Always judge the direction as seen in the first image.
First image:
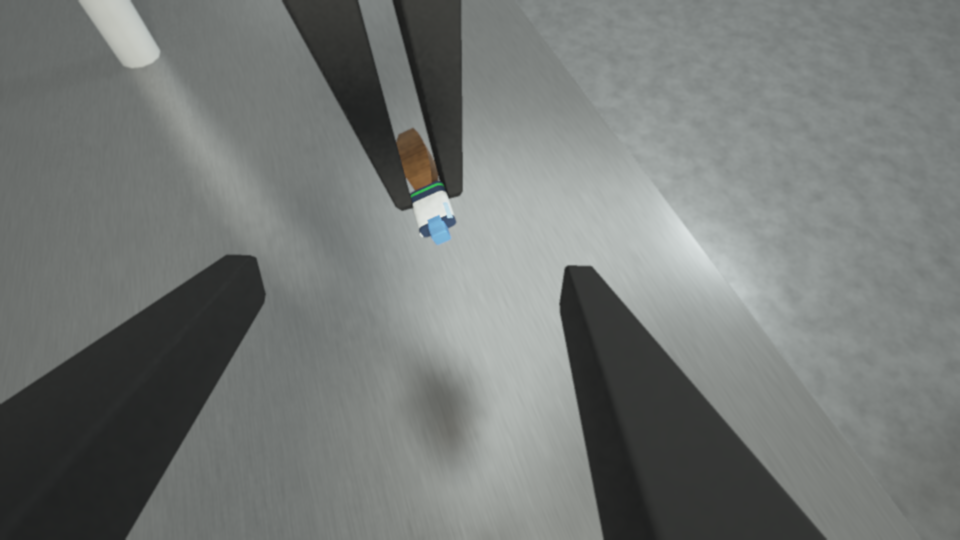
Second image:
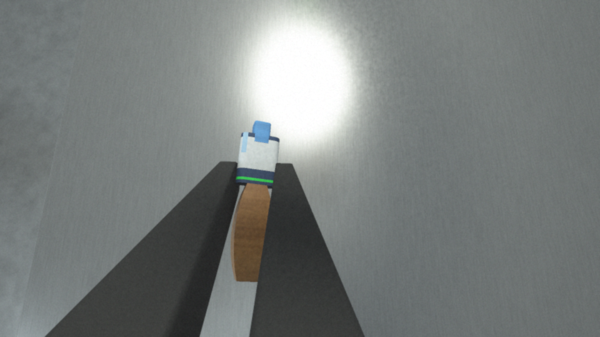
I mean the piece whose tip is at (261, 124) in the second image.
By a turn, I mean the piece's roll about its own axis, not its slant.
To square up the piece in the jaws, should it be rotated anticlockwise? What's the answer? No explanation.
No
